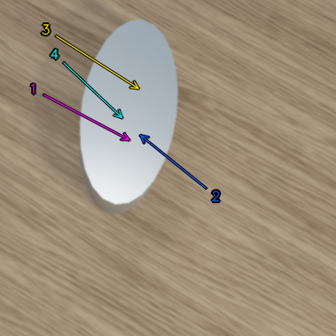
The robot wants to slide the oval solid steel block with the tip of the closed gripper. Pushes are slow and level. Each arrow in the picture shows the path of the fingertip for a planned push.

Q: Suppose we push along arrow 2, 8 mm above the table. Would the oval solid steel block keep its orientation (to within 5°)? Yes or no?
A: Yes

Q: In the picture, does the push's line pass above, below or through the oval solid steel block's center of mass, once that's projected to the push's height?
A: Through it

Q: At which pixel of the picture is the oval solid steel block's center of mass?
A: [126, 116]

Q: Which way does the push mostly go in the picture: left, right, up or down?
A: left

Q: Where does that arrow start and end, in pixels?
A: From [206, 188] to [140, 135]
